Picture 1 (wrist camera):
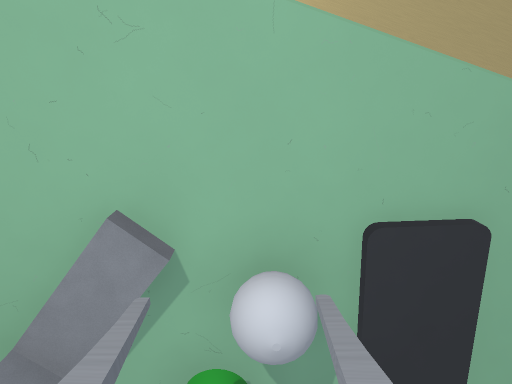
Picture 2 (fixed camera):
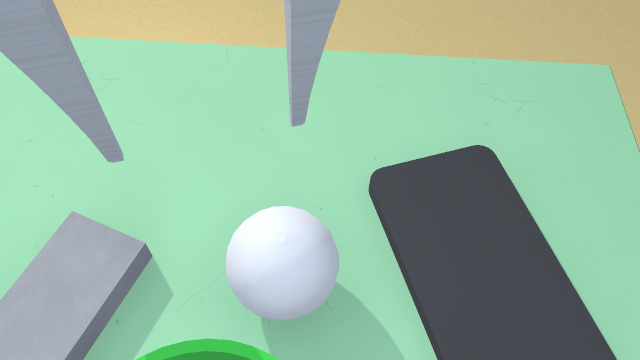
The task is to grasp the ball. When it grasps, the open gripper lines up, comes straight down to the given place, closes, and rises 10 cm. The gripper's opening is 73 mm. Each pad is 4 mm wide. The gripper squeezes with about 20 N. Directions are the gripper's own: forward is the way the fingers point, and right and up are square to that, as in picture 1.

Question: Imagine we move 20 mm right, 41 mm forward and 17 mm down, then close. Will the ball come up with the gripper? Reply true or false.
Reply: false
